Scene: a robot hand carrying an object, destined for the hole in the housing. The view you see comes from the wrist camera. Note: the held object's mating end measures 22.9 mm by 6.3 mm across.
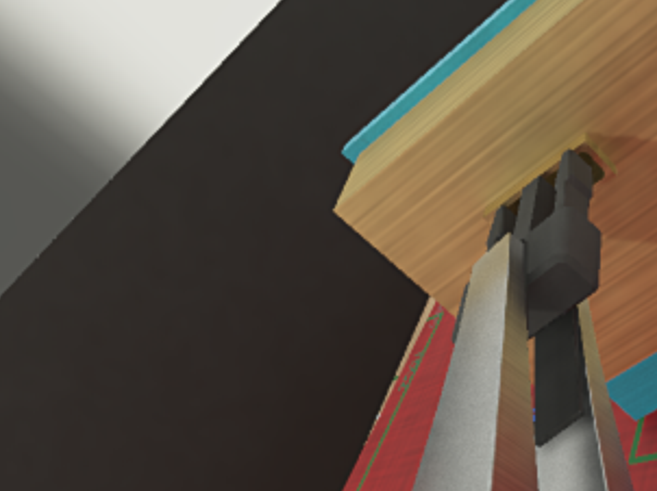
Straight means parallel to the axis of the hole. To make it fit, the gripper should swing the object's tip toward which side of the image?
Left

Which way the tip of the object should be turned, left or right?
It should be turned to the left.

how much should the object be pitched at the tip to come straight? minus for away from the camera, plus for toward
-2°

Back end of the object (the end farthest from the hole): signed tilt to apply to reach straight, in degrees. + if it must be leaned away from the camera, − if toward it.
-2°

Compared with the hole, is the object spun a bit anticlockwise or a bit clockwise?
anticlockwise

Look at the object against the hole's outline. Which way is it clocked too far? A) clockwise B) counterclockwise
B

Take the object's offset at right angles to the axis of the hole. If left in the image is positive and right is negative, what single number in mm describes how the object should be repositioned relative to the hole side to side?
-1.2 mm

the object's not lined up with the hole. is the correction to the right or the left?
to the right

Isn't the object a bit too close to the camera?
Yes
